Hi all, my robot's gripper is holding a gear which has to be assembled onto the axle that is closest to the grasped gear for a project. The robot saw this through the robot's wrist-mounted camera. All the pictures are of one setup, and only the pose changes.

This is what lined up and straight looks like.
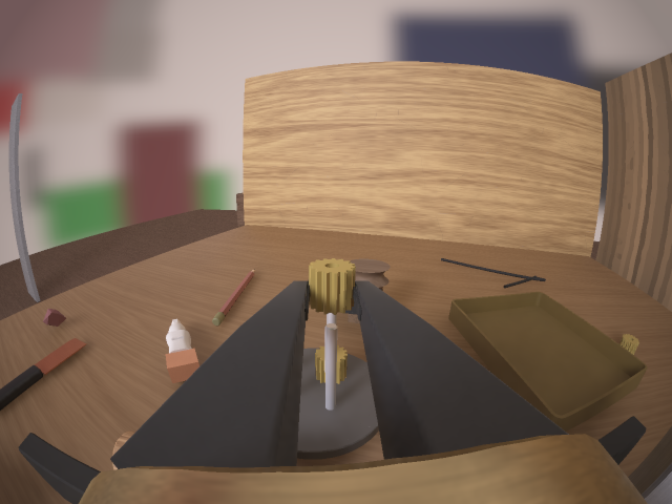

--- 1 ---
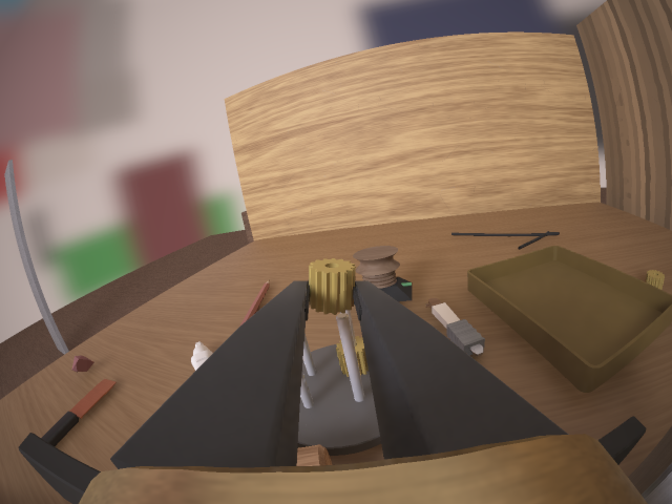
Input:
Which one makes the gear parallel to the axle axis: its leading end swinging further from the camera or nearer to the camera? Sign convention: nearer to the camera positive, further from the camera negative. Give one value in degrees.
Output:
1
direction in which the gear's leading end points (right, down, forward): [-0.02, 0.97, 0.26]

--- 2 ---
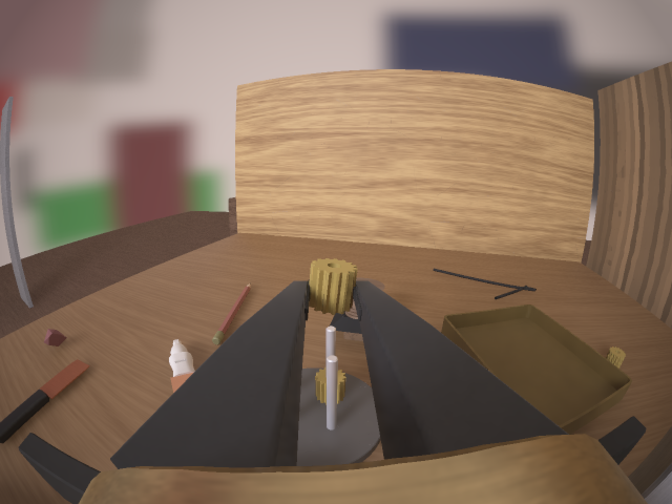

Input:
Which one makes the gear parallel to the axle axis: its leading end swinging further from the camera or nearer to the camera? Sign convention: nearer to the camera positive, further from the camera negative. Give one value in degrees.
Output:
0
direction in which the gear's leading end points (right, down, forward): [-0.11, 0.96, 0.25]

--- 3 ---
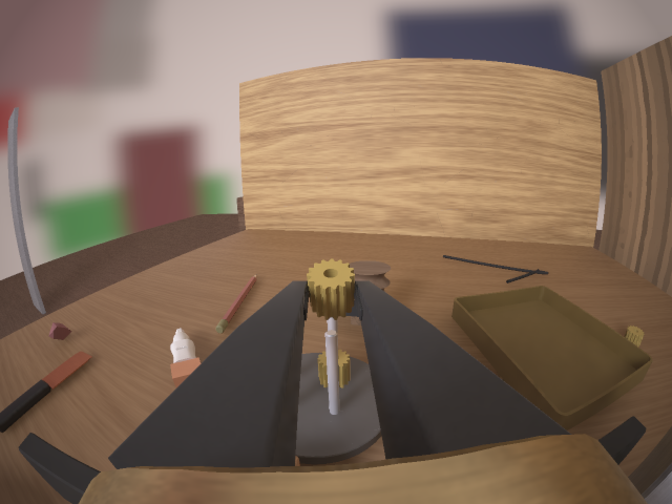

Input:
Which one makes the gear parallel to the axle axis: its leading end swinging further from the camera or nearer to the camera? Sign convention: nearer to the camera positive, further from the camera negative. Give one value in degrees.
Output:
18
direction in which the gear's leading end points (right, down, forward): [0.03, 0.83, 0.56]

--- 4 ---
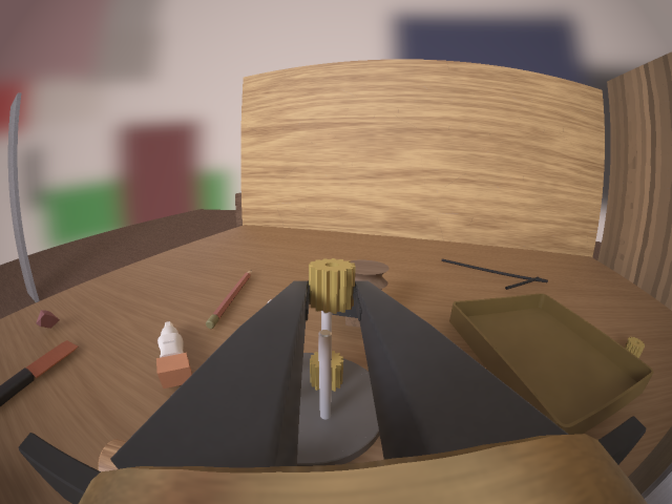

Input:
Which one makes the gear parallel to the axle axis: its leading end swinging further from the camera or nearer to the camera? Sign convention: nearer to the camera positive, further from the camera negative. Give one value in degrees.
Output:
-2
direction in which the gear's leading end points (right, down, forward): [-0.02, 0.97, 0.22]

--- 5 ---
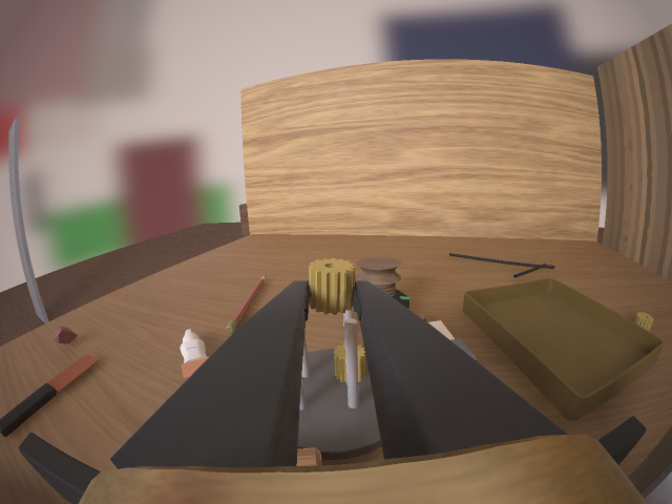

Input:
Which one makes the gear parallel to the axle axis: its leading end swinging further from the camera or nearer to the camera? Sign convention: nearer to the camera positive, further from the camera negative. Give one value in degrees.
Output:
1
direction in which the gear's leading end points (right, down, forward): [-0.02, 0.97, 0.26]
